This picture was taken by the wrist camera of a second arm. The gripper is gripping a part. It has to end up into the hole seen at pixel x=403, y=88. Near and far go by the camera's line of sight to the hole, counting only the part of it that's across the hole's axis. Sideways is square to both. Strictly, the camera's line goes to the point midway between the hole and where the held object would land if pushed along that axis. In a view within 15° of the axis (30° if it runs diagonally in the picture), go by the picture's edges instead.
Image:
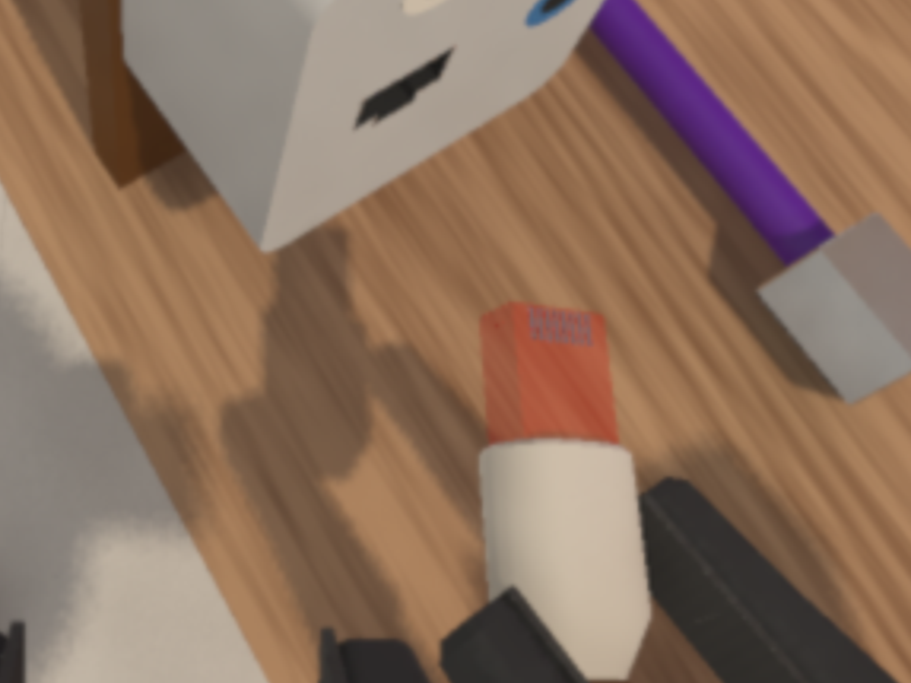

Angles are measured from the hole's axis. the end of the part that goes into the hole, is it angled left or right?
right
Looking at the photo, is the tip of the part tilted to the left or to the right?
To the right.
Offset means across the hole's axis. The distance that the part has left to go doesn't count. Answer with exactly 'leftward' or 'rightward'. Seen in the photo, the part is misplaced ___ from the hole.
leftward
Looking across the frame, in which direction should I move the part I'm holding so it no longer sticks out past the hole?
To the right.
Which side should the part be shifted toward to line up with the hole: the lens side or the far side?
the lens side
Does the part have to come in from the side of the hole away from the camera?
Yes
